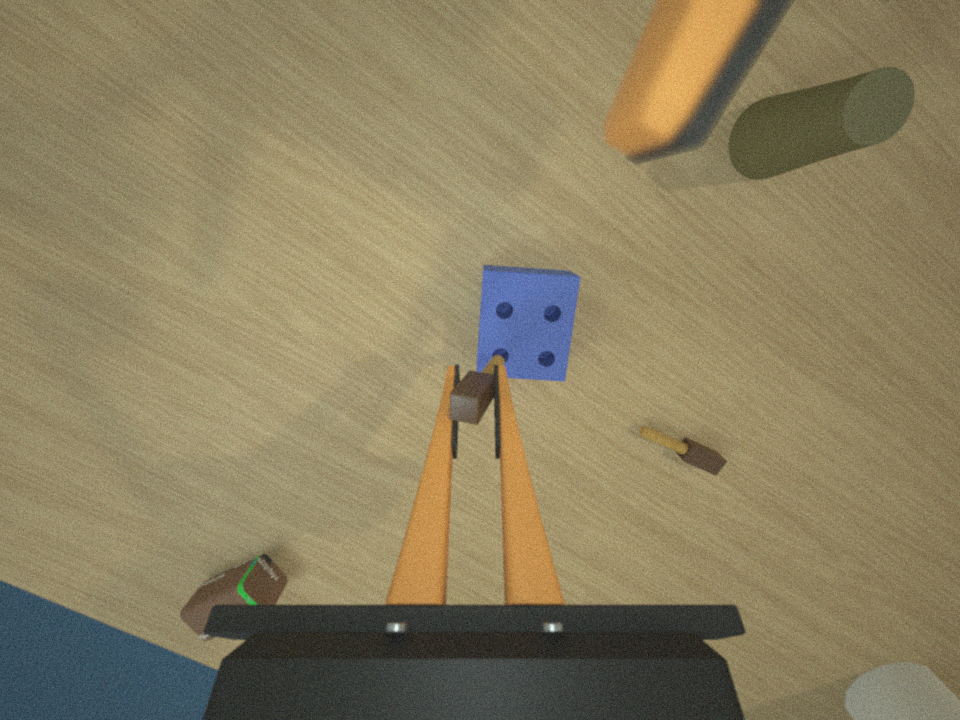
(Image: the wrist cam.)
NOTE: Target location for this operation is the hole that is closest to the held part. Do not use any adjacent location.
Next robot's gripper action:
Swing the held part's back end 15.9° right, pivoting on its leading end. Shift the held part 1.3 mm right. Then push it straight in.
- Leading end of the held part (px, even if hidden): (498, 361)
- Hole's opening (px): (500, 356)
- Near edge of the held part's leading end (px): (497, 356)
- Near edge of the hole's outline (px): (499, 348)
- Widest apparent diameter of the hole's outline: 17 px
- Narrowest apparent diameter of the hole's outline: 16 px
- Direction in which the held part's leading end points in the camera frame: [0.27, -0.33, 0.90]
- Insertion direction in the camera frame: [0.00, -0.33, 0.94]
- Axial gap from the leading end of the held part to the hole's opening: 6.4 mm
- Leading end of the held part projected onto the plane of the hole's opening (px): (497, 356)
